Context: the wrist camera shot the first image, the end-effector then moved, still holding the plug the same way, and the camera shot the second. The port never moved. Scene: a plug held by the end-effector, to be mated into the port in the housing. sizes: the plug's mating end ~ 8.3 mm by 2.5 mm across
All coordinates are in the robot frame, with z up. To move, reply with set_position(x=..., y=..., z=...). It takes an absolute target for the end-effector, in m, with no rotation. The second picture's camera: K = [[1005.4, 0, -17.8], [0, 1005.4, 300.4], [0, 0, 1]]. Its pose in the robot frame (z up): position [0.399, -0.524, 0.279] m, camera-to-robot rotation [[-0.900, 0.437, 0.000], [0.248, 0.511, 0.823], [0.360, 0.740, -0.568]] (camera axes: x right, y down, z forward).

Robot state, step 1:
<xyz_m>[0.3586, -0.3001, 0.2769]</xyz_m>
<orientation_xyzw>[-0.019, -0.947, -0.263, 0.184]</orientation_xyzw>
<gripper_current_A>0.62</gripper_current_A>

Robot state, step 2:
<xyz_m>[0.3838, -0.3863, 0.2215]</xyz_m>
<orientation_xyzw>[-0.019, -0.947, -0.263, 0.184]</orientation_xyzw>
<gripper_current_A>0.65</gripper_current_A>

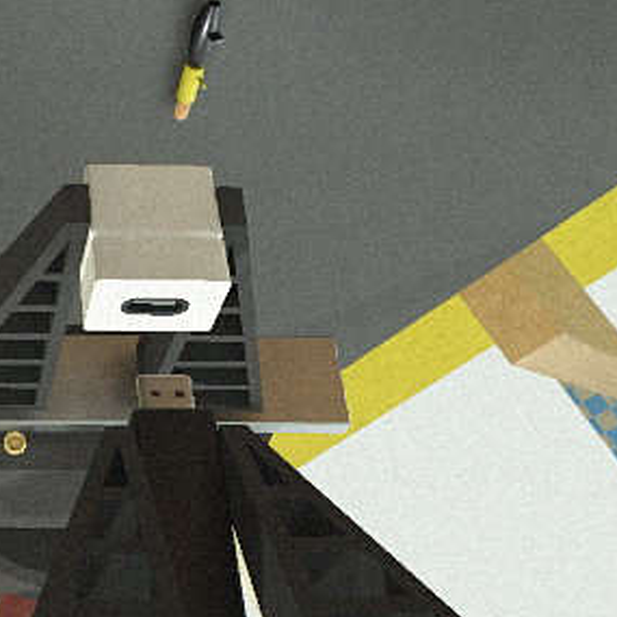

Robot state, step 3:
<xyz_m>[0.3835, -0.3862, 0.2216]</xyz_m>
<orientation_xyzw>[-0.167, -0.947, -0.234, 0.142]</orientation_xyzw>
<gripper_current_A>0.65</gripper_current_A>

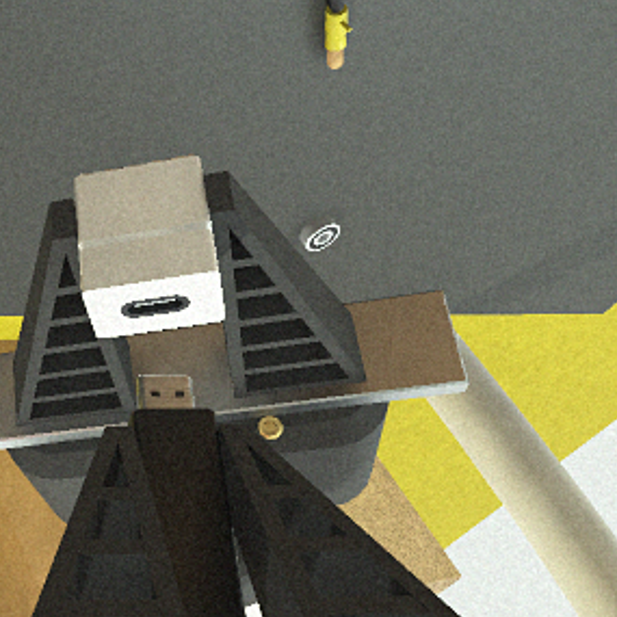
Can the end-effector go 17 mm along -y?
set_position(x=0.3835, y=-0.4032, z=0.2216)
